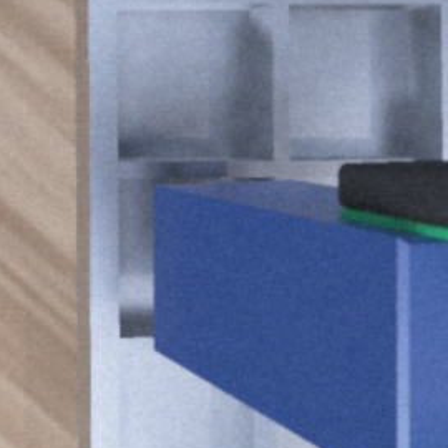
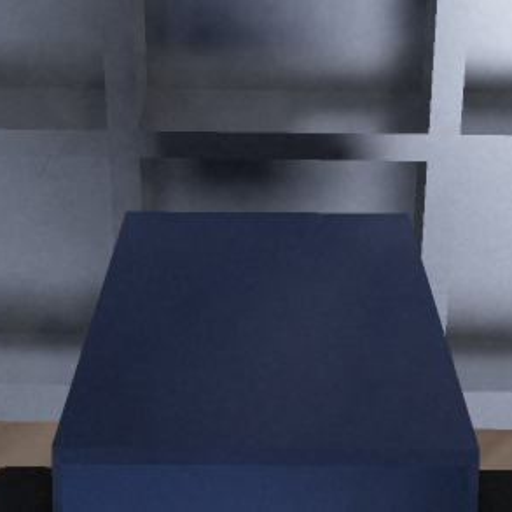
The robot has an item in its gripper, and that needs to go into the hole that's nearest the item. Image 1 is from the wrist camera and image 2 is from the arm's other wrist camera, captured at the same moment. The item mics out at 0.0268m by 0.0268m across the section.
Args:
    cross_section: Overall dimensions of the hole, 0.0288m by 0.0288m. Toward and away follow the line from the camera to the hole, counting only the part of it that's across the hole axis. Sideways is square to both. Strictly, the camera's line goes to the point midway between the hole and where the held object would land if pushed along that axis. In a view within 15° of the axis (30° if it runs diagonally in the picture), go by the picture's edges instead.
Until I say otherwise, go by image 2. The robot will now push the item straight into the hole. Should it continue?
No. Tilt the item's rear end 14° to the far side, pivoting on its tip. Move the item 1.5 mm right. Then slide it straight in.
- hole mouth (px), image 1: (196, 257)
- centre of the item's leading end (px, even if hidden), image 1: (221, 261)
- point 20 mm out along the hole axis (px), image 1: (247, 283)
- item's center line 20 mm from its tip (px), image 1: (312, 292)
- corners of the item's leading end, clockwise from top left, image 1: (155, 188), (284, 183), (284, 330), (155, 344)
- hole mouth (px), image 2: (282, 279)
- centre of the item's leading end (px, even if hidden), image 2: (266, 341)
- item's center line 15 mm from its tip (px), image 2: (265, 413)
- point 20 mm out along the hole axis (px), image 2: (279, 407)
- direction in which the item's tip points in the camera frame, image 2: [0.00, -0.20, 0.98]
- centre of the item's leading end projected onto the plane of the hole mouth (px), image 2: (268, 278)
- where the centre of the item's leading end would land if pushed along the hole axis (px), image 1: (197, 249)
